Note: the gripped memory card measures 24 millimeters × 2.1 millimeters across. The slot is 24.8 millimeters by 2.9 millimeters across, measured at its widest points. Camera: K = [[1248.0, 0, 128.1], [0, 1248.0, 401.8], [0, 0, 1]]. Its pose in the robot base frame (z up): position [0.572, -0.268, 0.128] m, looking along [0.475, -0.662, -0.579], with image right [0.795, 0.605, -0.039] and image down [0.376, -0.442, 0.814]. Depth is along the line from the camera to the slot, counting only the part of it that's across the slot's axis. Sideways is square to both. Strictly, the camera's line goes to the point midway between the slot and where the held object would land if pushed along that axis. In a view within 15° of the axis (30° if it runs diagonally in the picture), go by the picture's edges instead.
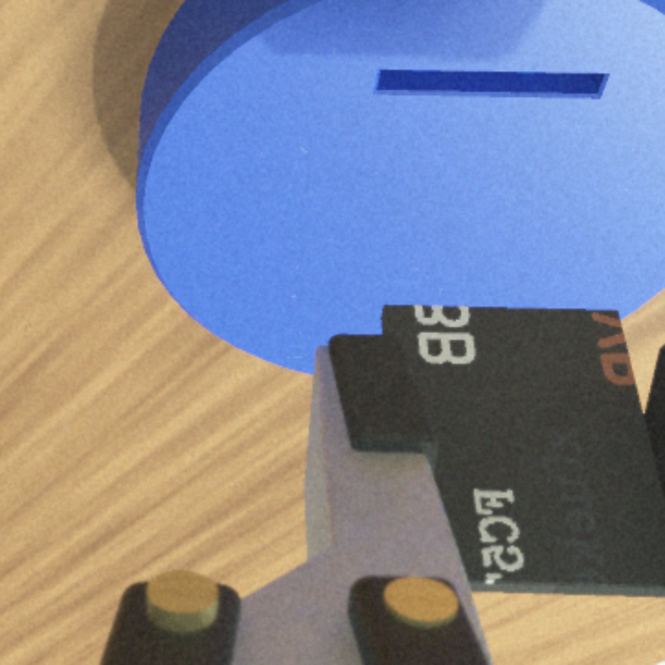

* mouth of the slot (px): (490, 84)
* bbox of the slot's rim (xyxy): [376, 72, 605, 96]
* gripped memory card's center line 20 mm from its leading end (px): (526, 475)
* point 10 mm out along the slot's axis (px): (502, 146)
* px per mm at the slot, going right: 9.4
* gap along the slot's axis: 27.2 mm
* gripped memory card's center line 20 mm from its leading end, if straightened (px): (526, 475)
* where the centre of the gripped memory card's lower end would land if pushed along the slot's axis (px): (467, 132)
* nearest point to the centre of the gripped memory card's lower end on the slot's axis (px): (525, 266)
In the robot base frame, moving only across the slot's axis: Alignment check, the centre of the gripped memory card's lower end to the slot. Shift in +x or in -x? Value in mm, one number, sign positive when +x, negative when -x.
-3.5
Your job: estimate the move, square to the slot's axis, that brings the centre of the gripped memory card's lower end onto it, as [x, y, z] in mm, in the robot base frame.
[-3.5, 6.3, 0.0]
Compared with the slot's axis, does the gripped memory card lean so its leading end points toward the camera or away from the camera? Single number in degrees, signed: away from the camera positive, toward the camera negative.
0.0
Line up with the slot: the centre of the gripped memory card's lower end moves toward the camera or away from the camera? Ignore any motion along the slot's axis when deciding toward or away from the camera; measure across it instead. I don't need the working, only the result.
toward
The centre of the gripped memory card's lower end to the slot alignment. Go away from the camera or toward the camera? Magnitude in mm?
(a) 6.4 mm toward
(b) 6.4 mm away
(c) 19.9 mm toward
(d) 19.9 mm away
a
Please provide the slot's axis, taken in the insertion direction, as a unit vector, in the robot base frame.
[0.00, 0.00, -1.00]
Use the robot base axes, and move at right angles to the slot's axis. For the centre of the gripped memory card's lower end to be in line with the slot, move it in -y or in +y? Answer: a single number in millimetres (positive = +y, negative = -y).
+6.3
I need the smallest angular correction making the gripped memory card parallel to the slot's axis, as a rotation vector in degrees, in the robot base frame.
[0, 0, 0]
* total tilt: 0.0°
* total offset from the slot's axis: 7.2 mm
